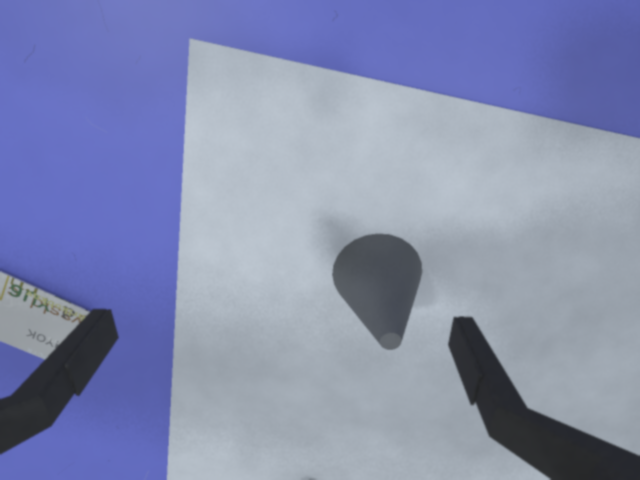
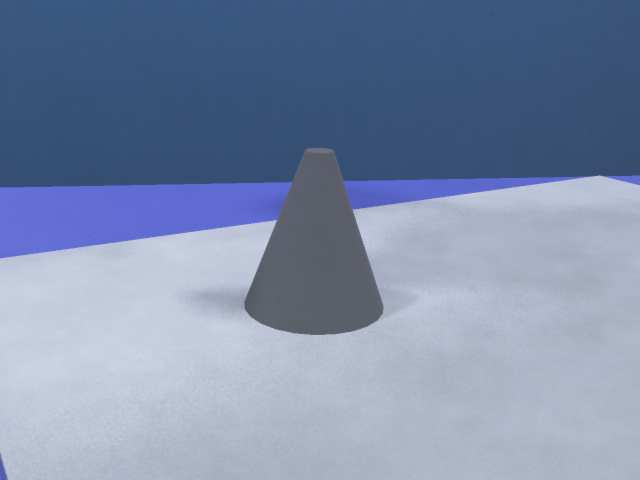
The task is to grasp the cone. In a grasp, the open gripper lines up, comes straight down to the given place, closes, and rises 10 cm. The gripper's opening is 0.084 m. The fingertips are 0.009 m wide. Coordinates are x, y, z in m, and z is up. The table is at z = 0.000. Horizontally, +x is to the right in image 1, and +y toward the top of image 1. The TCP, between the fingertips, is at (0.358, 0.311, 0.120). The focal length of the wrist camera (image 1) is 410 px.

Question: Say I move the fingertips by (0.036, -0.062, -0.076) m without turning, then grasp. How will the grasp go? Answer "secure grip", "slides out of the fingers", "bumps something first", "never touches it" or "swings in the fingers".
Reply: secure grip

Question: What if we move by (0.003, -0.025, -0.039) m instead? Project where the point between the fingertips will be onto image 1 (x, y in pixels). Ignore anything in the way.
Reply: (302, 312)

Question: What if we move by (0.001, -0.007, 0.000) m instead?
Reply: (287, 349)

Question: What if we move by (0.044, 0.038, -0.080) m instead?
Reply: (415, 112)

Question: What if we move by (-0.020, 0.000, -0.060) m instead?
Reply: (245, 225)

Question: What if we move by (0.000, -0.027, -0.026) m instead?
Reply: (293, 339)

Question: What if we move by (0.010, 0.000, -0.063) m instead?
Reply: (325, 222)

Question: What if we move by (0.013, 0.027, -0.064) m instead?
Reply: (333, 152)
